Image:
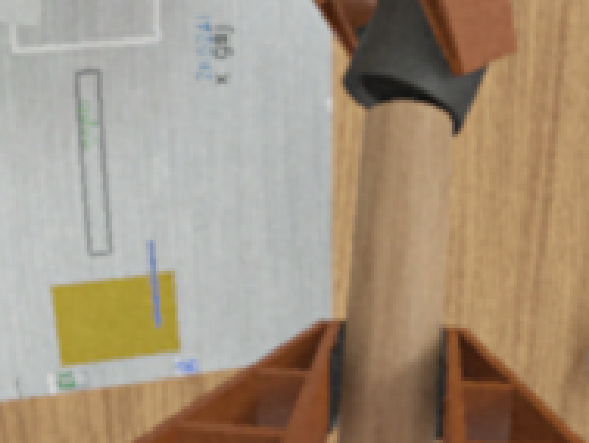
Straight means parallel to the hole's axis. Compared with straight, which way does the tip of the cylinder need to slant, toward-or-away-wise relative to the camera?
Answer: Toward the camera
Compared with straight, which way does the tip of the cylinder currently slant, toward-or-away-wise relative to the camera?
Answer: Away from the camera
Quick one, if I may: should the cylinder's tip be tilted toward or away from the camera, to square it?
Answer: Toward
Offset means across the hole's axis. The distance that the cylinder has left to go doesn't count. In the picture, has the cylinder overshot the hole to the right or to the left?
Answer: It has overshot to the right.
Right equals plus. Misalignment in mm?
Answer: 2.4 mm
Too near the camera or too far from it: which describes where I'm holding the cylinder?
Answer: Too near the camera.
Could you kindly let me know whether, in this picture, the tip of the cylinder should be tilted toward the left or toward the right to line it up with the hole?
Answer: The tip should be tilted toward the right.
